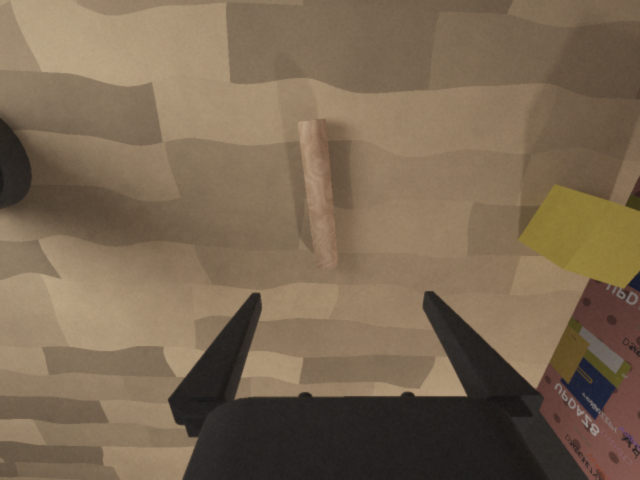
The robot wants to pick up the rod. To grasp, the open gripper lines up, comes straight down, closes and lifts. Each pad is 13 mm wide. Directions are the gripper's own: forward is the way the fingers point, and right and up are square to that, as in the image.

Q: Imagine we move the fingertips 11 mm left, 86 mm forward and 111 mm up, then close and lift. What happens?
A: The fingers miss it, and close on air.

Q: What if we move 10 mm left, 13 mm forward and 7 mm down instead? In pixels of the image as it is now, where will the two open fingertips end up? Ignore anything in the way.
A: [251, 297] and [400, 295]

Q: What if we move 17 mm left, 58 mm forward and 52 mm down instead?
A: [261, 310] and [373, 309]

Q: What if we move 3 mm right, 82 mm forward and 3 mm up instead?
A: [283, 239] and [395, 238]

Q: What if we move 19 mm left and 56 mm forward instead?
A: [251, 257] and [374, 255]

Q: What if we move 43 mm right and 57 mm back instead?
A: [340, 383] and [576, 382]

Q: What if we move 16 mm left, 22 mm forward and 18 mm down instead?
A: [247, 303] and [385, 302]

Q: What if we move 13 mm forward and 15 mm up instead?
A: [263, 267] and [419, 266]

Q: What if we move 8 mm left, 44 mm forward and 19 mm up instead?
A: [259, 240] and [394, 239]
